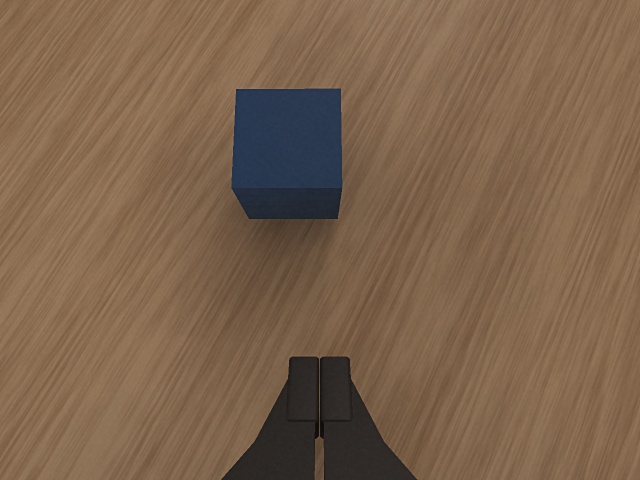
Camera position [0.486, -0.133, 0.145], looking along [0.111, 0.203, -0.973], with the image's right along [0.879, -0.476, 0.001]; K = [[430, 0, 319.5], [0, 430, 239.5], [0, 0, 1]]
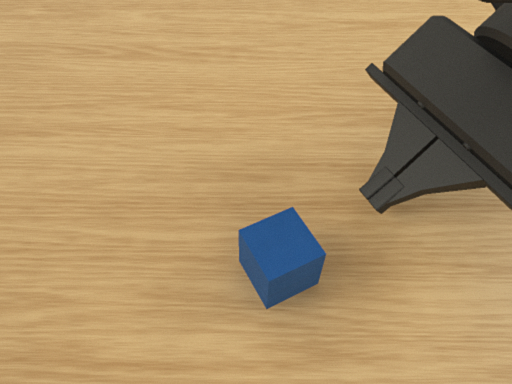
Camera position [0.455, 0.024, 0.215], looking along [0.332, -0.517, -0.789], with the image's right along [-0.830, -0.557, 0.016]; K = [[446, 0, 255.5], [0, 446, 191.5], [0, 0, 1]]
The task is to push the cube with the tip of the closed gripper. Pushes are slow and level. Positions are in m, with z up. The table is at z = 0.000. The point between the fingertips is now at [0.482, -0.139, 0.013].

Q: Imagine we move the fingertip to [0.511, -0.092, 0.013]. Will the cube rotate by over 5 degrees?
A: Yes.
